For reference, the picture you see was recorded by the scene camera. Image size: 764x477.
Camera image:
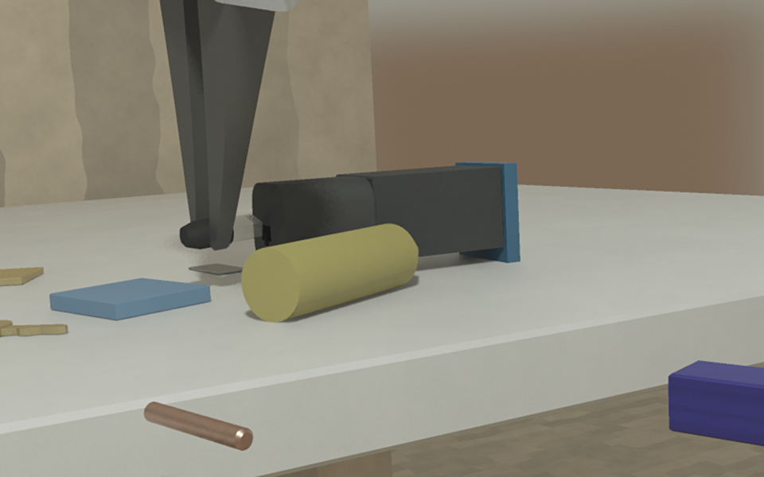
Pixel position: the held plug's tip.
[256, 224]

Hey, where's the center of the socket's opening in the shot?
[266, 233]

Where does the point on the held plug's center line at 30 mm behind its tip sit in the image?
[196, 235]

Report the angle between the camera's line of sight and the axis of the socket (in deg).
70°

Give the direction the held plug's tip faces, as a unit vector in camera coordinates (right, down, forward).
[0.83, -0.17, 0.54]

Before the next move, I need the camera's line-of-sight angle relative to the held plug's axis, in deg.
64°

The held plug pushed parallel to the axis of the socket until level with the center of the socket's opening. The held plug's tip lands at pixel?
[265, 223]

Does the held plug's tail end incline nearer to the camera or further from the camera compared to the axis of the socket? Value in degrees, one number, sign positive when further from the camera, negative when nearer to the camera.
-7

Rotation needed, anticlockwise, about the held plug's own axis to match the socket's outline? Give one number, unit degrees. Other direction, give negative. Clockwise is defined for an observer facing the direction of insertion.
19

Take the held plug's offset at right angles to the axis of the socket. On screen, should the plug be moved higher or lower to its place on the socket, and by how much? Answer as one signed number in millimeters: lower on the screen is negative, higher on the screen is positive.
-4.4 mm

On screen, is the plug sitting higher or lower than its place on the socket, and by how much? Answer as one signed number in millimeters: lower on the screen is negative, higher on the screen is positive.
+4.4 mm

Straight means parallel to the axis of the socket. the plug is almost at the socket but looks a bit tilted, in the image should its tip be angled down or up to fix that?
its tip should be angled down.

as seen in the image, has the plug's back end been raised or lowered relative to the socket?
it's been lowered.

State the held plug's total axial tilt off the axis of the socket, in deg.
8°
